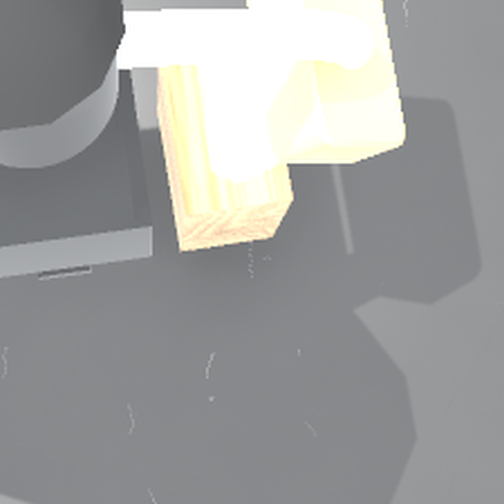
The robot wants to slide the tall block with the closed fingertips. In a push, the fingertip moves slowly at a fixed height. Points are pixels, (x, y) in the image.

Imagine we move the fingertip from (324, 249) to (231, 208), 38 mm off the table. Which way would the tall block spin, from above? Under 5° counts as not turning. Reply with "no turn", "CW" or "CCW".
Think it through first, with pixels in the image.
In the image, it goes mostly left.
The center of mass is at (219, 150).
The push's line passes below the center of mass.
Pushing left, below the center of mass, turns it clockwise.
Answer: CW
